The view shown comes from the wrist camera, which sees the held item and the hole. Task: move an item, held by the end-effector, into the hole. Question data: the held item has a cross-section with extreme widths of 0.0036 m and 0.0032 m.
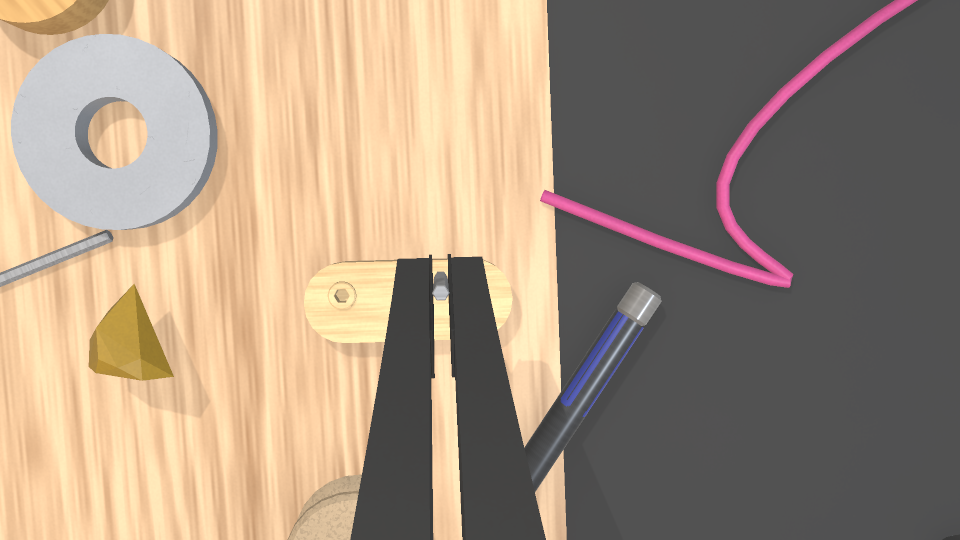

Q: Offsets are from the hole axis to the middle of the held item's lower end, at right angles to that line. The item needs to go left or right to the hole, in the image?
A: Left
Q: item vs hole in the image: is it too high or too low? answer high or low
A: high
